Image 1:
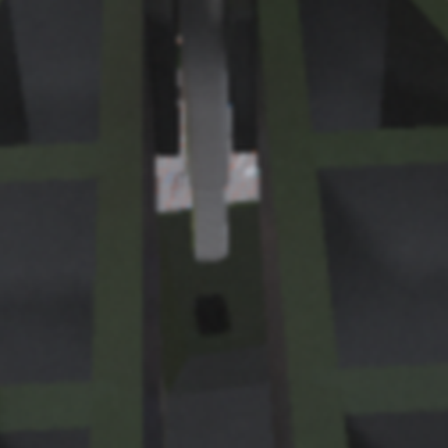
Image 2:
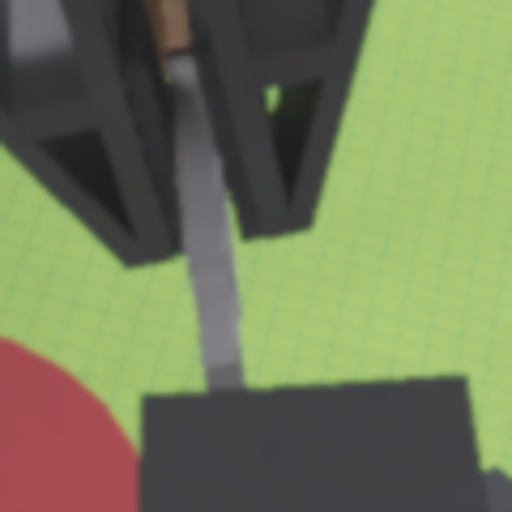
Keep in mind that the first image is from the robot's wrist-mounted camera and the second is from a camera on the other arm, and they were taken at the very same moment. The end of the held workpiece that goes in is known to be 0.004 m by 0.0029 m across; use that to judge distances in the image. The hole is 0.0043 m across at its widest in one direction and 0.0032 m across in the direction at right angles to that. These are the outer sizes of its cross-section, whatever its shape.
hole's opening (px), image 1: (211, 314)
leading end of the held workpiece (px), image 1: (210, 241)
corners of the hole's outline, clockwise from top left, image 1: (191, 297), (224, 293), (232, 332), (198, 337)
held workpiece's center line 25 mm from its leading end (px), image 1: (202, 58)
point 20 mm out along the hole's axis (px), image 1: (219, 185)
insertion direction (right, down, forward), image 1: [-0.05, 0.69, 0.72]
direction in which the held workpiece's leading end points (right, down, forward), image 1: [0.01, 0.70, 0.72]
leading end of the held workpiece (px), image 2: (225, 385)
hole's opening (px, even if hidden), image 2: (226, 440)
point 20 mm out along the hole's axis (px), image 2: (221, 273)
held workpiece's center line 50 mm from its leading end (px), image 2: (187, 51)
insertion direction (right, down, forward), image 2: [0.07, 0.72, -0.69]
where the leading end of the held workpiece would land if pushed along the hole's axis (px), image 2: (227, 463)
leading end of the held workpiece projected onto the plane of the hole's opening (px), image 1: (207, 296)
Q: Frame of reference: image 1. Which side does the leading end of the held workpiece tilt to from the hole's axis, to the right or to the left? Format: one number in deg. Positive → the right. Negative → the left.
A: 3
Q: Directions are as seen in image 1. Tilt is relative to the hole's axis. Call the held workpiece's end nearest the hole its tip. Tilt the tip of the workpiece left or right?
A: Left
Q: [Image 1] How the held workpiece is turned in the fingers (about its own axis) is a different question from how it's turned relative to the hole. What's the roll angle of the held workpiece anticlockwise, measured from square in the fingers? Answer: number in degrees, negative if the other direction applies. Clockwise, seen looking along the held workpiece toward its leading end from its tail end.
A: 3
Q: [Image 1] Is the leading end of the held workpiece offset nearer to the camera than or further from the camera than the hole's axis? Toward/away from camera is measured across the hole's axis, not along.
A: further
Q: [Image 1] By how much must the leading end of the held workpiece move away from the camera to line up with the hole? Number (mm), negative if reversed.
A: -2.0
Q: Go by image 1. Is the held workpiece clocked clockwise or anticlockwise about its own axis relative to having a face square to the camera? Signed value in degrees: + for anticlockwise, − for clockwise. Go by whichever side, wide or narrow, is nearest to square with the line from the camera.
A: 3
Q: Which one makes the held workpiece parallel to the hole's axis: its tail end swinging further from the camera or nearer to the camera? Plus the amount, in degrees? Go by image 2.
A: nearer, 1 deg
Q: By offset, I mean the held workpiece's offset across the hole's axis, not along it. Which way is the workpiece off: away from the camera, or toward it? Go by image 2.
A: away
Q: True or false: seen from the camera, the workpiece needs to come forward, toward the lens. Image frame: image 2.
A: True
